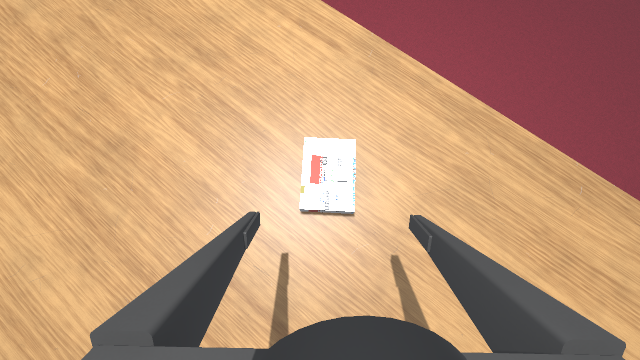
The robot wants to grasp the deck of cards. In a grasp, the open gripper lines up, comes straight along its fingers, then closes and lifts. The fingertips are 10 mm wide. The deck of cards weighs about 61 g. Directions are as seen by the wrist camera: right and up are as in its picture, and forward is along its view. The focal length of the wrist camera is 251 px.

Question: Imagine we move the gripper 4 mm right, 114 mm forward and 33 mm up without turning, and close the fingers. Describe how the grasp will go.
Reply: It's held firmly, and lifts cleanly.
